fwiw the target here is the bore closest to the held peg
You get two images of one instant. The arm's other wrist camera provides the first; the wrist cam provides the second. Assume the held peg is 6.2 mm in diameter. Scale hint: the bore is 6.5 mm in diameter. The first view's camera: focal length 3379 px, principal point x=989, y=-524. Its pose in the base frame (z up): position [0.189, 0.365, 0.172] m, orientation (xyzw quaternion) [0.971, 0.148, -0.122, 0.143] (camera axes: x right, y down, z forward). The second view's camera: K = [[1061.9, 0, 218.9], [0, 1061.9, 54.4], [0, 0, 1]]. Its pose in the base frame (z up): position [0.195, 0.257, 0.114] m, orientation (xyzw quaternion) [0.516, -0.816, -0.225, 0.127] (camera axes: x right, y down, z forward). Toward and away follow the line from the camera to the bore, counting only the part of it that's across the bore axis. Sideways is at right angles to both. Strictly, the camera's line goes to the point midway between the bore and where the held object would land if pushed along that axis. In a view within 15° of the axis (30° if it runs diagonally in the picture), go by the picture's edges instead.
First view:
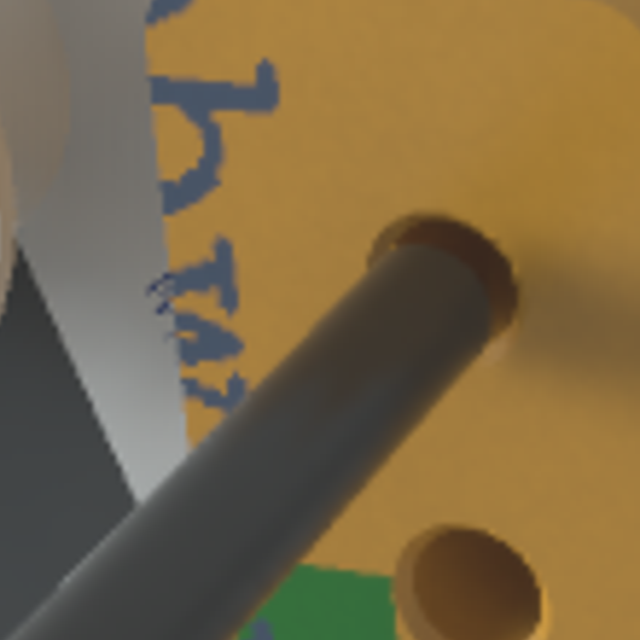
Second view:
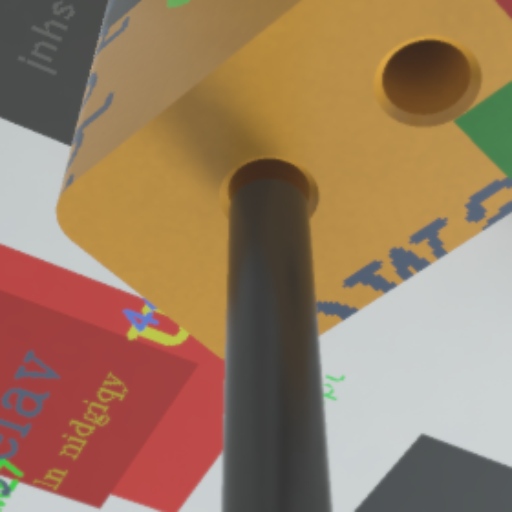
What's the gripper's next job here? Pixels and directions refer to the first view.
It's lined up and straight, so slide it straight in.
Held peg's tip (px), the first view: x=428, y=308
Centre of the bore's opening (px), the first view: x=445, y=291
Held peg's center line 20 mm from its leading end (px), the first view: x=205, y=550
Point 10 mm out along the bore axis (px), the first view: x=343, y=402
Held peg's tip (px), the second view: x=268, y=211
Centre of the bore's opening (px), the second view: x=269, y=197
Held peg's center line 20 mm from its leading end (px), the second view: x=274, y=417
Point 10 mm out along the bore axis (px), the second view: x=271, y=284
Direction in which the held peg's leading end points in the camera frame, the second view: [0.02, -0.50, 0.87]
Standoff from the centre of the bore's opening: 1.7 mm
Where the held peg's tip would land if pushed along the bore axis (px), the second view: x=268, y=197
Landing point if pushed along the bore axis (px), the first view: x=444, y=290
